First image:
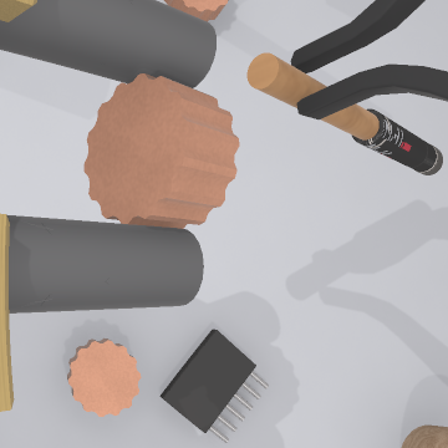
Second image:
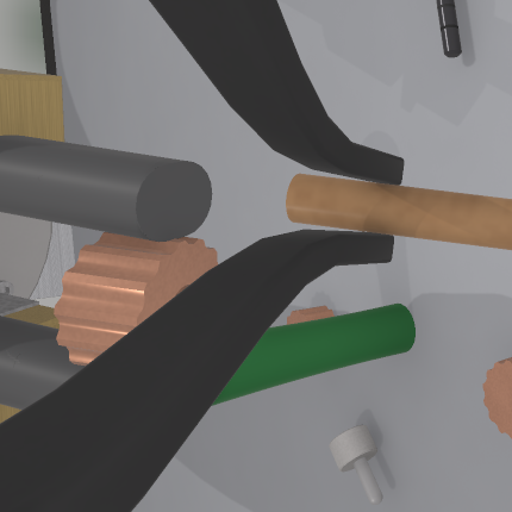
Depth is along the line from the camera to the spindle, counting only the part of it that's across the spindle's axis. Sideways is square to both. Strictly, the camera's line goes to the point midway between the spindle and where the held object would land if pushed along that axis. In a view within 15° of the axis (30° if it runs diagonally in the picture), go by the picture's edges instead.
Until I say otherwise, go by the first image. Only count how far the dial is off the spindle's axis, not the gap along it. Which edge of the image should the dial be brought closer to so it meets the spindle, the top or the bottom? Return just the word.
top

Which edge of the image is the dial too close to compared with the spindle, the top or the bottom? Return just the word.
bottom

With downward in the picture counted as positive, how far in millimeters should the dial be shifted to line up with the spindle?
-22 mm
